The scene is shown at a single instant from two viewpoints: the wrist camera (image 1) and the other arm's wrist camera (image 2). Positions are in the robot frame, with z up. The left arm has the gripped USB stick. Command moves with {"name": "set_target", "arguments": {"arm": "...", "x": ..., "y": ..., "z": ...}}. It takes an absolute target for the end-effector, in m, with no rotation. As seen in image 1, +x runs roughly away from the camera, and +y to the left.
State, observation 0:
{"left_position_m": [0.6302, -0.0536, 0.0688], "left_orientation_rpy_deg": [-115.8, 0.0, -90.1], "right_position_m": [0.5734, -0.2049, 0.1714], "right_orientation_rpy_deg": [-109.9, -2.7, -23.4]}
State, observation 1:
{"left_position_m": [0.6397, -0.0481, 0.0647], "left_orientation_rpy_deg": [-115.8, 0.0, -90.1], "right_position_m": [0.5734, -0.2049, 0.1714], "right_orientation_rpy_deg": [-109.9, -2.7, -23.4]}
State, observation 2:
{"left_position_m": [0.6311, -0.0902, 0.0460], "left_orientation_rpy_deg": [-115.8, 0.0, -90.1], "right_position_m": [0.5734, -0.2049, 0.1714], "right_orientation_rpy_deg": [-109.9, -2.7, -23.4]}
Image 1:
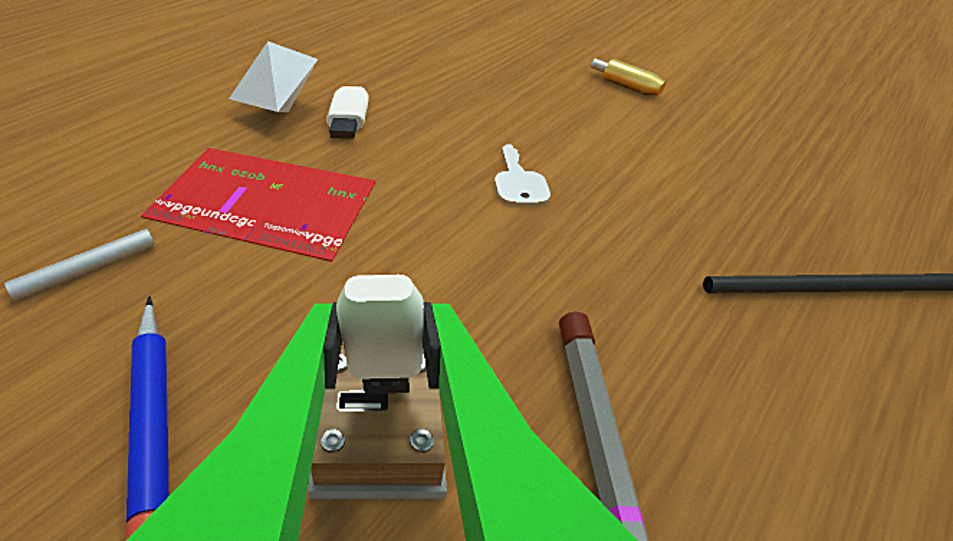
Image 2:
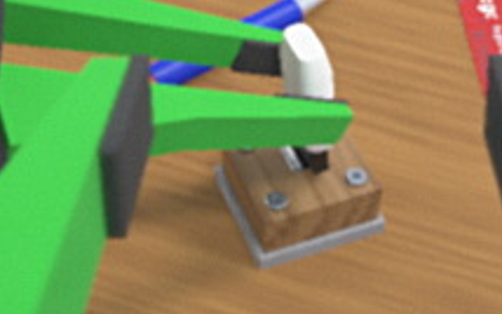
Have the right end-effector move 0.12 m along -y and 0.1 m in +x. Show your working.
Now at [0.5734, -0.2049, 0.1714]
Move by [0.1000, -0.1200, 0.0000]
x: 0.5734 + 0.1000 = 0.6734
y: -0.2049 - 0.1200 = -0.3249
z: 0.1714 + 0.0000 = 0.1714
Final answer: {"name": "set_target", "arguments": {"arm": "right", "x": 0.6734, "y": -0.3249, "z": 0.1714}}

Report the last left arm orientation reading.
[-115.8, 0.0, -90.1]
